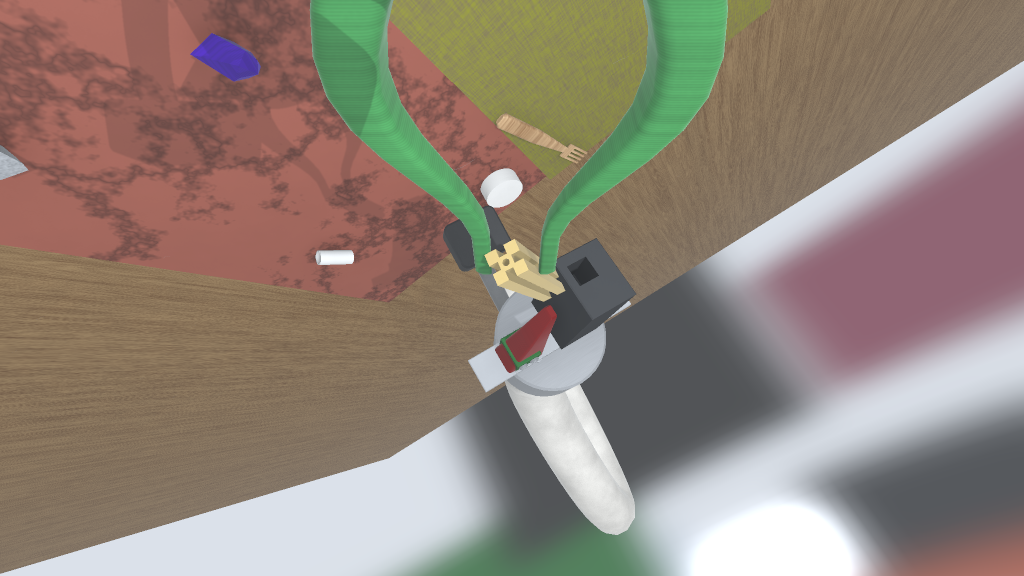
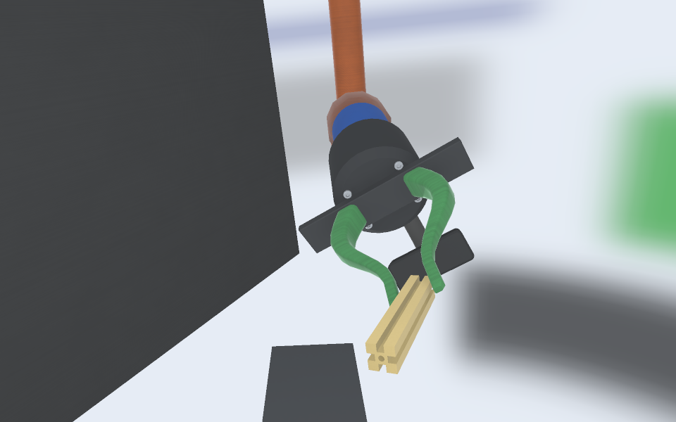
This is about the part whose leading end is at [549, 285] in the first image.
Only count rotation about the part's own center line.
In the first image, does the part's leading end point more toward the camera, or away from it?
away
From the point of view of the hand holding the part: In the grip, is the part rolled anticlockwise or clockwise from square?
anticlockwise
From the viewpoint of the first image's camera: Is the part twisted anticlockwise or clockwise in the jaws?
anticlockwise
